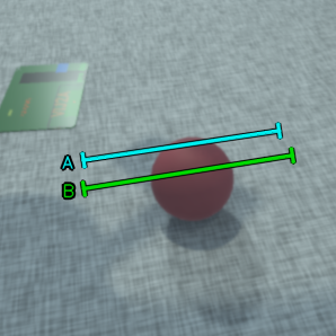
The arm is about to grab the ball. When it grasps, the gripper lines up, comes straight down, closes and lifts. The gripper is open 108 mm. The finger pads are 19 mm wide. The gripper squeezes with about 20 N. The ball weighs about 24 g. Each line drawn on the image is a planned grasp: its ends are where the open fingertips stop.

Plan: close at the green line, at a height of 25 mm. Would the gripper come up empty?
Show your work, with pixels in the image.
Open fingertips: (83, 188) and (292, 155)
Way in: clear.
The fingers overlap it by 17 mm from their tips.
Width at the pads: 41 mm
Once gripped, the pads press on it about 10° from head-on.
Weight: about 24 g
Center of mass: (192, 178), 1 mm horizontally from the middle of where it's gripped
The pads can hold that.
Answer: No.
